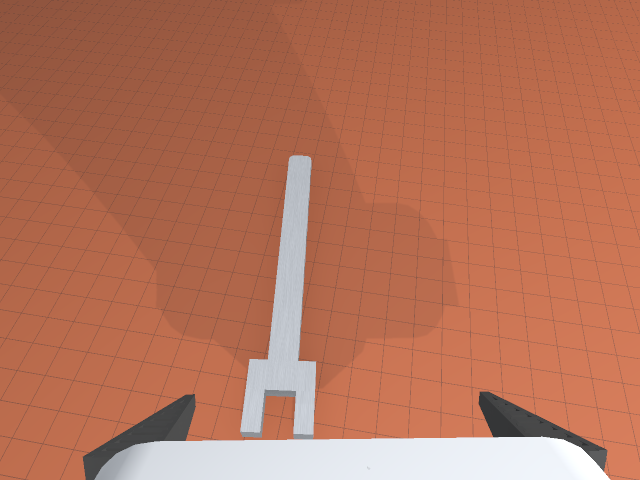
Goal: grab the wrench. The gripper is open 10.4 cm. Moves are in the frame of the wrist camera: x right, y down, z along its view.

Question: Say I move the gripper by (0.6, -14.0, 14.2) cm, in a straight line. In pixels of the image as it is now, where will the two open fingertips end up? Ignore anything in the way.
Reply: (260, 117) and (416, 118)

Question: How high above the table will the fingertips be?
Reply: 4.0 cm

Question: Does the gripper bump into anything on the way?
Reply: No.
